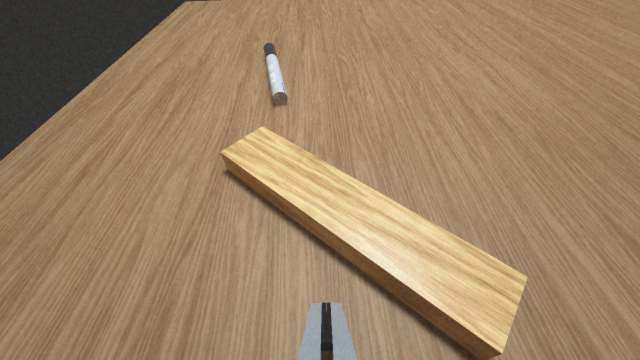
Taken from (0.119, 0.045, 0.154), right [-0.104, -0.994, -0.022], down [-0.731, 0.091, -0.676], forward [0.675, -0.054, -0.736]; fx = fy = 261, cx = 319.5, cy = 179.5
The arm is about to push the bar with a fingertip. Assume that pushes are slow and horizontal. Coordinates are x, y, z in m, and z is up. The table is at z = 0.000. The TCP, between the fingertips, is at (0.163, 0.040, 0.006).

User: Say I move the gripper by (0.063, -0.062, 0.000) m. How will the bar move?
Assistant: It slides, and turns counterclockwise by about 30° (seen from above).
